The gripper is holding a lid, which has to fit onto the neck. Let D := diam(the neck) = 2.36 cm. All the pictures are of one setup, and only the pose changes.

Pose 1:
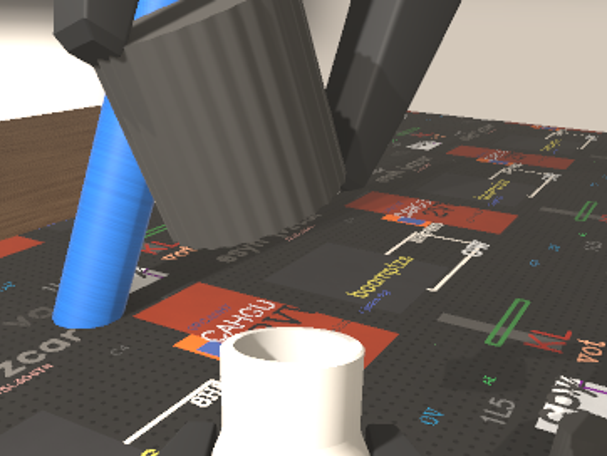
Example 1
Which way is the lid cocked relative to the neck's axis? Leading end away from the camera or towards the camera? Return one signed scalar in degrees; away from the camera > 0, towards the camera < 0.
17.9

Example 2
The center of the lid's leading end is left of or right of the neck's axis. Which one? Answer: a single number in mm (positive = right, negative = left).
-6

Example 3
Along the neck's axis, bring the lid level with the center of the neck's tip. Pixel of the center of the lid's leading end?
(257, 338)

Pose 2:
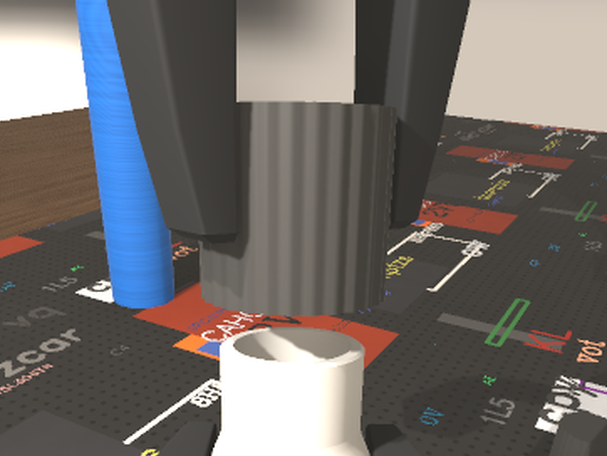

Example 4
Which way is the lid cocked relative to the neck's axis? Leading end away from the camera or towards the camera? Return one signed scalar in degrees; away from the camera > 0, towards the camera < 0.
0.0

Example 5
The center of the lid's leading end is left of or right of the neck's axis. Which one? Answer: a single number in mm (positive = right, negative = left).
0

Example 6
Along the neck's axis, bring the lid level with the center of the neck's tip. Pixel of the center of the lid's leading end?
(292, 344)

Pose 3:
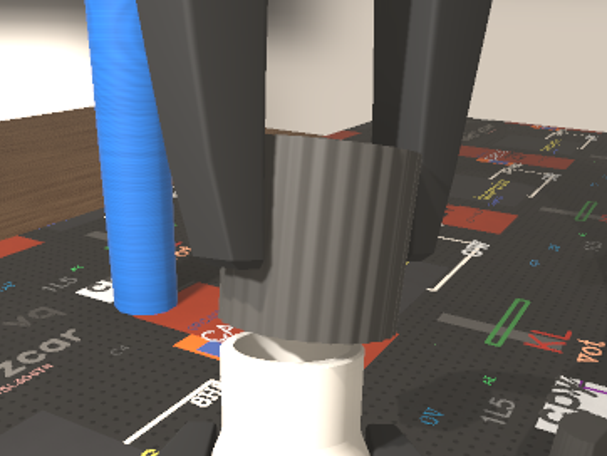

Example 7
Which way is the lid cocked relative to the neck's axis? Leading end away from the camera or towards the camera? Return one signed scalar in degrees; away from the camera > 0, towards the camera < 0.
-3.2

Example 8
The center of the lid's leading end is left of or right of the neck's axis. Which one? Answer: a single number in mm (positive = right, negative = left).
2

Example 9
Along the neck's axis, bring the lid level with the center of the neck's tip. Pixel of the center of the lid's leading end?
(306, 342)

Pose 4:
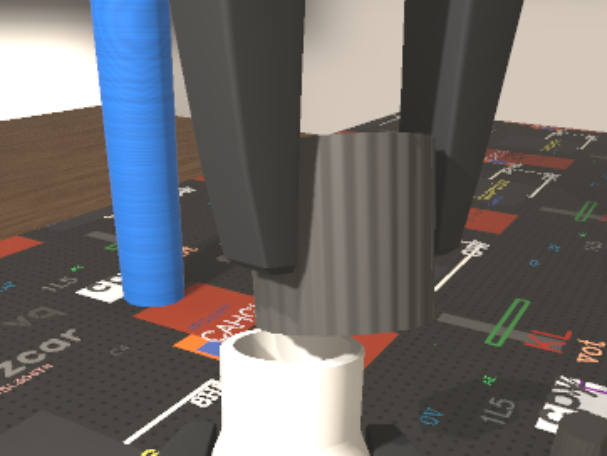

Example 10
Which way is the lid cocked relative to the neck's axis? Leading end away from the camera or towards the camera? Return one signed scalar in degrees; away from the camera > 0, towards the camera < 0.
-5.7

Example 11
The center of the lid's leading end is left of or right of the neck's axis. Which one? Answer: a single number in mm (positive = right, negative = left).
8

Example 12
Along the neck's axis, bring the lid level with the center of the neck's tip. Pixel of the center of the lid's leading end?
(342, 341)
